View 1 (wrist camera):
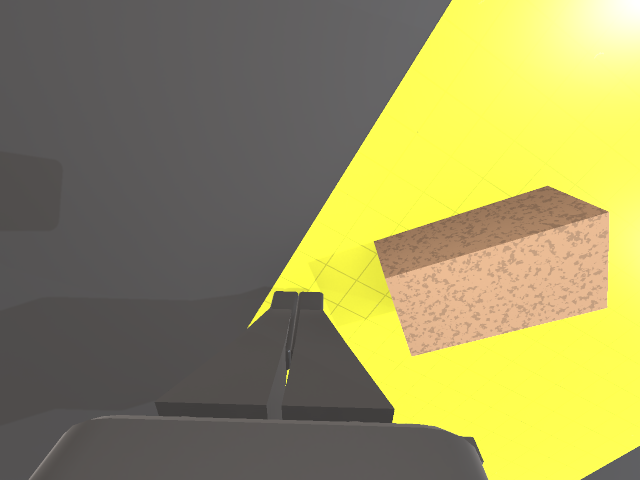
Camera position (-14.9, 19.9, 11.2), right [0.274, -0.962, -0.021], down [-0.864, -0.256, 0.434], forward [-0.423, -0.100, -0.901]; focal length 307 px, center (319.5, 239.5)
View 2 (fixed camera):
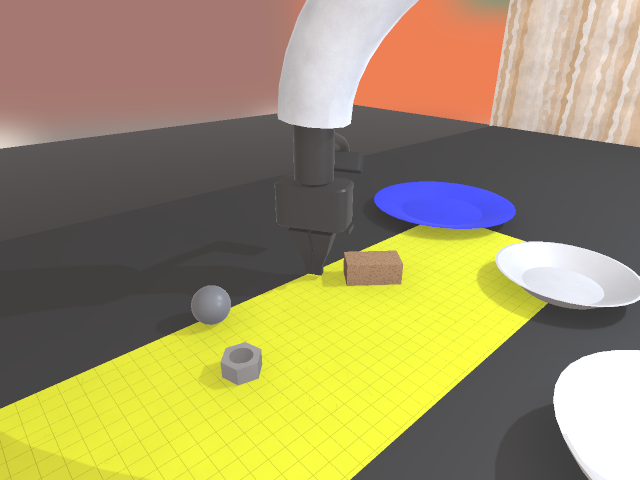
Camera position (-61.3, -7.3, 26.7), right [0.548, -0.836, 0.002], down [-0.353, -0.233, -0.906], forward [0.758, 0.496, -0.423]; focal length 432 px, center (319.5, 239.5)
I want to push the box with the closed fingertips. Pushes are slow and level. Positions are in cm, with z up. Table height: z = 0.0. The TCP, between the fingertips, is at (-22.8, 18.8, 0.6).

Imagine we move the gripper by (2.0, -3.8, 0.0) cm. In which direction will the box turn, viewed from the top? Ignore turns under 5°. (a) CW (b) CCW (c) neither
c
